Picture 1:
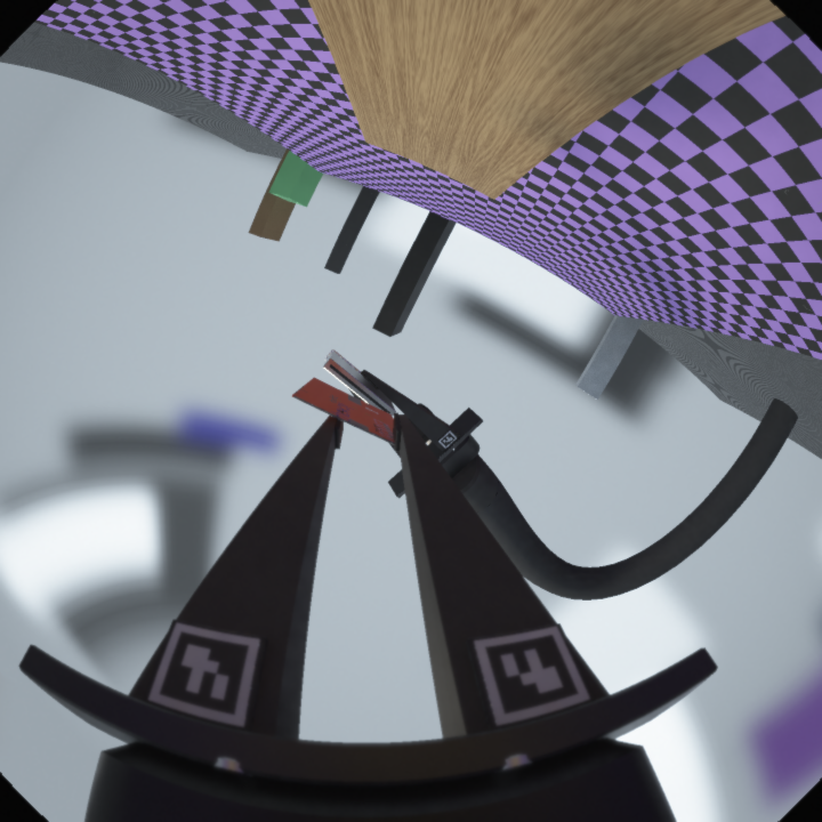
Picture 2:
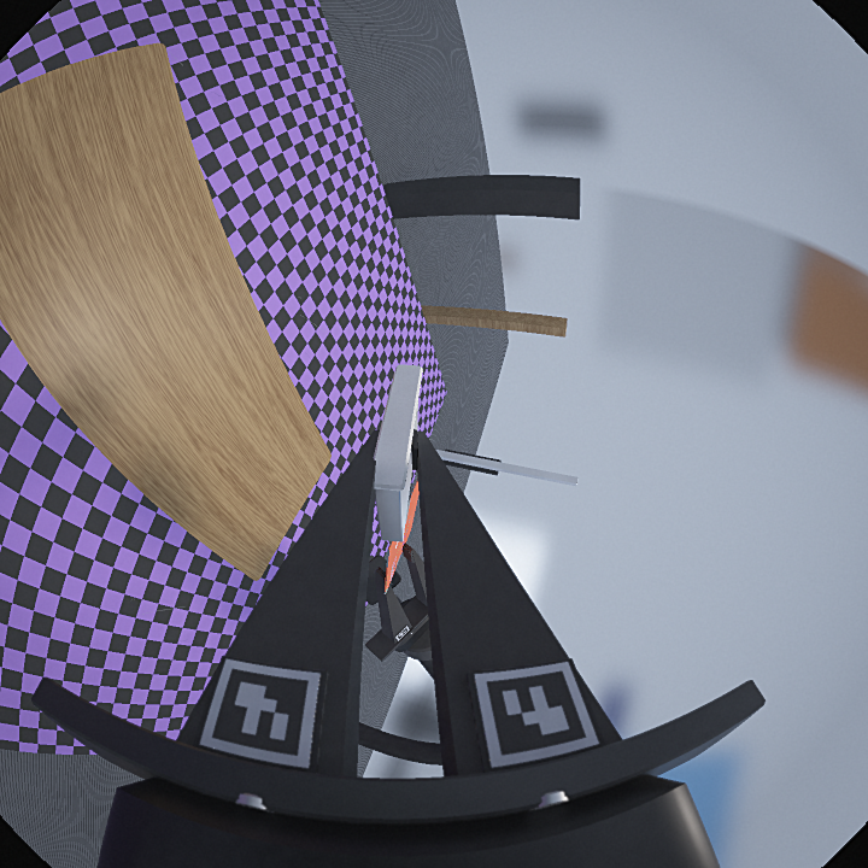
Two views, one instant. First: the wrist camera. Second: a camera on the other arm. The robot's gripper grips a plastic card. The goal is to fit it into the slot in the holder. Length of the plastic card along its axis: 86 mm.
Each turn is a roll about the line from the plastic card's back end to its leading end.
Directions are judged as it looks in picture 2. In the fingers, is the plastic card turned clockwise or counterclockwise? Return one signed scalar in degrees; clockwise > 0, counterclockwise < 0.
-24
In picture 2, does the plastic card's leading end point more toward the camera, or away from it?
Toward
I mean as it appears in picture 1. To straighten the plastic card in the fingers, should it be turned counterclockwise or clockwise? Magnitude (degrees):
Counterclockwise, 24 deg
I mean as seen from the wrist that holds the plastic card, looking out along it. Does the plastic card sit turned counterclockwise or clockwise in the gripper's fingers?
Clockwise
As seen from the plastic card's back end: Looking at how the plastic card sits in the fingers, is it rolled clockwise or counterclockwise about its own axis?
Clockwise
